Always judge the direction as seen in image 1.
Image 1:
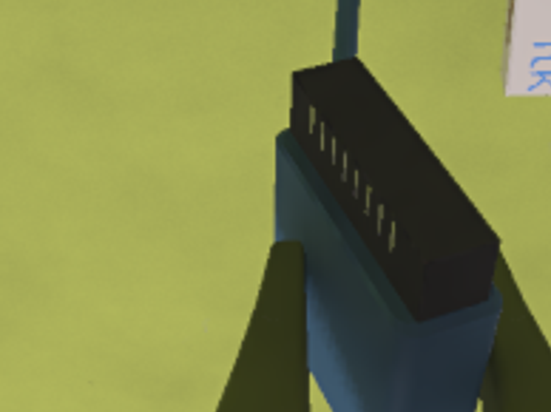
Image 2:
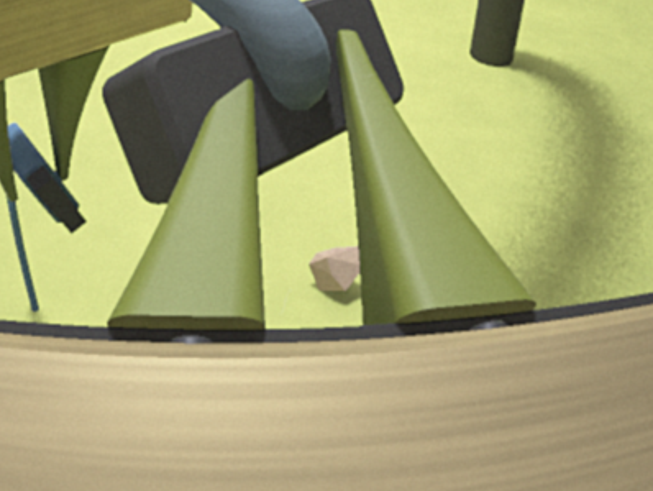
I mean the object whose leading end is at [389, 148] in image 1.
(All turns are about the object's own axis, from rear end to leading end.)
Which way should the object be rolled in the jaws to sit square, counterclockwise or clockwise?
clockwise
